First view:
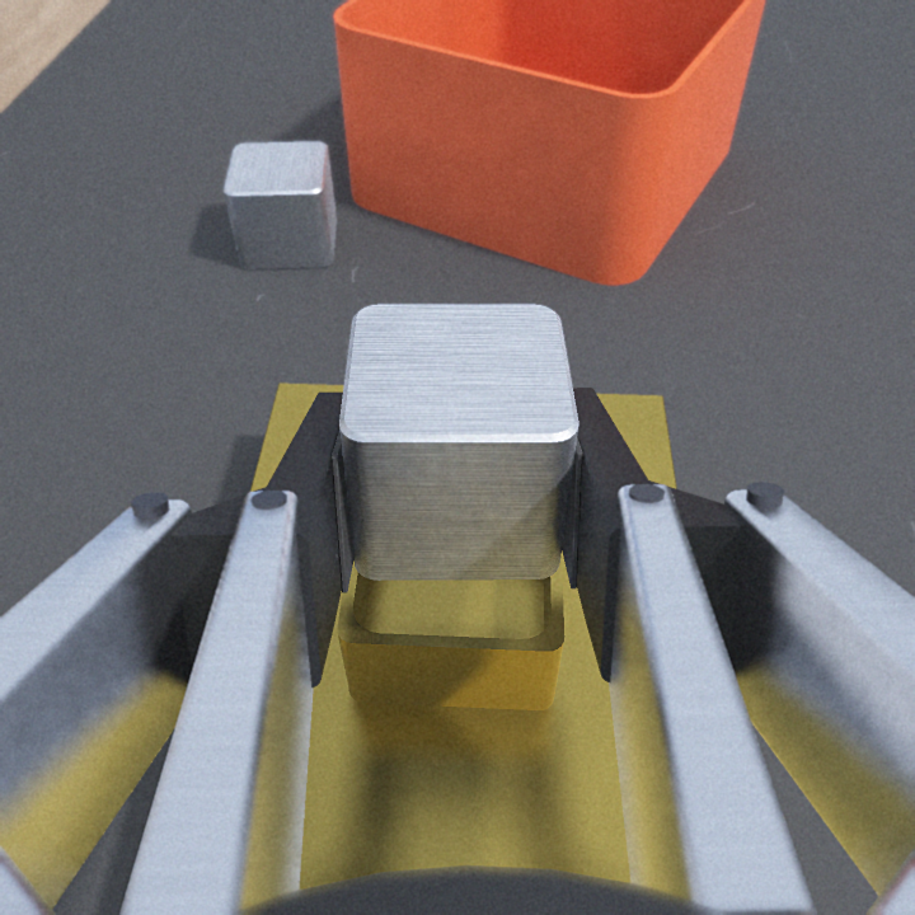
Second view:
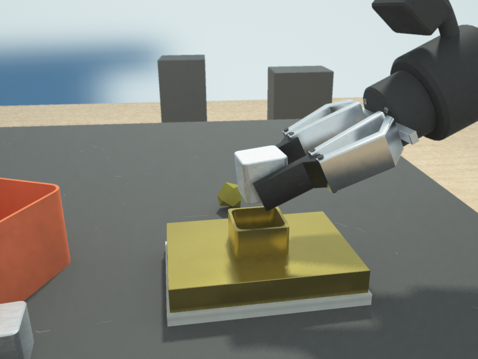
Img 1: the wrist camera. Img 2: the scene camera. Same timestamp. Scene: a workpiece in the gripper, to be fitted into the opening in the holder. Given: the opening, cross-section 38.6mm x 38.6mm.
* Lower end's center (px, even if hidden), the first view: (456, 507)
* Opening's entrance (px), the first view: (455, 553)
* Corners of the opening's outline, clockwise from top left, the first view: (372, 478), (548, 484), (552, 640), (349, 631)
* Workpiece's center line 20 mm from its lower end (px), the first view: (457, 424)
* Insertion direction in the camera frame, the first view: [0.00, 0.66, 0.75]
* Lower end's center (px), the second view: (263, 192)
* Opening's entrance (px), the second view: (257, 217)
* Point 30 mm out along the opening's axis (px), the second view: (257, 182)
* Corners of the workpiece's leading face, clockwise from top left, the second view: (238, 189), (277, 182), (290, 196), (248, 204)
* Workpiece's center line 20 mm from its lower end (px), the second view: (261, 169)
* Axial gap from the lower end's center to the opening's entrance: 21 mm
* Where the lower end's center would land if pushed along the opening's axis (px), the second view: (263, 216)
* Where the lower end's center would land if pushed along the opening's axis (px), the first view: (456, 572)

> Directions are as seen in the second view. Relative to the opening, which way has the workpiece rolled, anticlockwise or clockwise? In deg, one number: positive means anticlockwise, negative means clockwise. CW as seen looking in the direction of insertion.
4

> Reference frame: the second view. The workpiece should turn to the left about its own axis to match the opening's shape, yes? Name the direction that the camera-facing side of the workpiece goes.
Yes

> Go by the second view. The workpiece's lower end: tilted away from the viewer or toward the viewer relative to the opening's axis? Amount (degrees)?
1 degree away

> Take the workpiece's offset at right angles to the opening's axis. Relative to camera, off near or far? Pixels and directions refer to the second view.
Far

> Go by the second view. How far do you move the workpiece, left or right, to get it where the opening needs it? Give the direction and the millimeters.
5 mm left

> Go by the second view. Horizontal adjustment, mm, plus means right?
-5 mm

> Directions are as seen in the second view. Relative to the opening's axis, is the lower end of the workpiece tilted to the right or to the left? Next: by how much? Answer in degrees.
5 degrees right

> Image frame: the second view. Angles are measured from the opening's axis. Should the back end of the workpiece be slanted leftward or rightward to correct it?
It should be slanted rightward.

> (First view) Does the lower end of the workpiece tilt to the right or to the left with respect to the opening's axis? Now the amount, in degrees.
1 degree left
